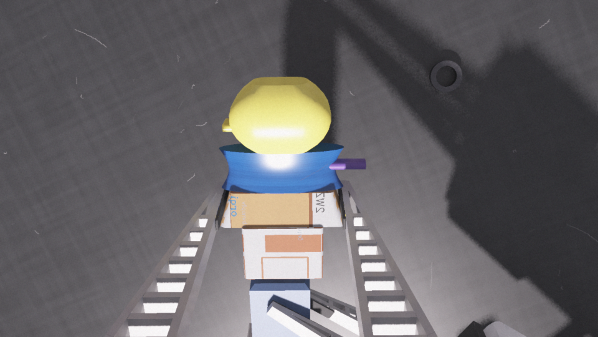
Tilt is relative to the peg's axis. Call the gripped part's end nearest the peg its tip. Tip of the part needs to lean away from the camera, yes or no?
Yes
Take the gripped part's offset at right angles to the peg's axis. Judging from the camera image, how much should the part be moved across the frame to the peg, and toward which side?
1.9 mm toward the left
